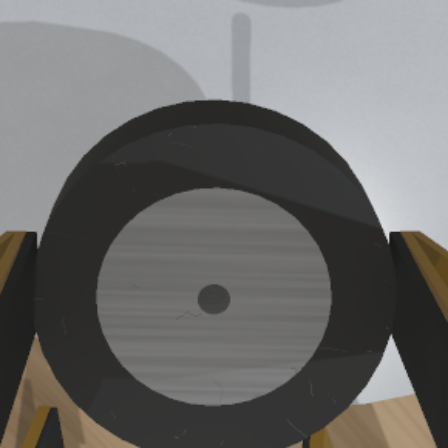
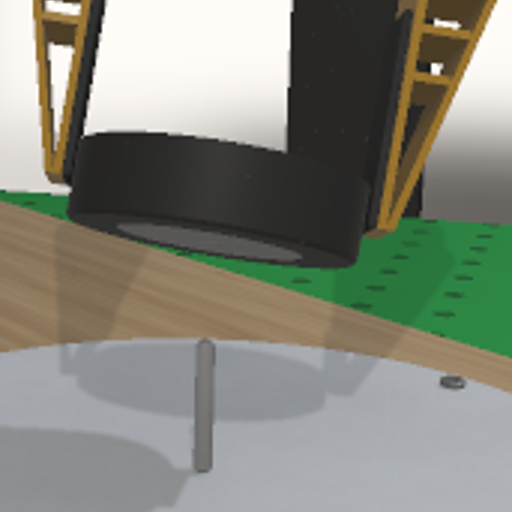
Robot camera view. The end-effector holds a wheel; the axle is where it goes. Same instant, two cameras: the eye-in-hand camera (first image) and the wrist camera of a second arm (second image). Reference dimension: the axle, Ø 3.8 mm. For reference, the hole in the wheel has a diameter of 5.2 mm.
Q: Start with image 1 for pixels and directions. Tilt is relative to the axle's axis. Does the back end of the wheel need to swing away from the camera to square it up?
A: Yes

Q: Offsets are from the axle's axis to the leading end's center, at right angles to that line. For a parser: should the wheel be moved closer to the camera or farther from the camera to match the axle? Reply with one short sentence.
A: It should be moved farther from the camera.

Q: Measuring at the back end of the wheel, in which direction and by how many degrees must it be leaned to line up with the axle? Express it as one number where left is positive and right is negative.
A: +6°

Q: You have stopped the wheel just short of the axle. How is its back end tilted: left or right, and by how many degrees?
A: Right, 6°
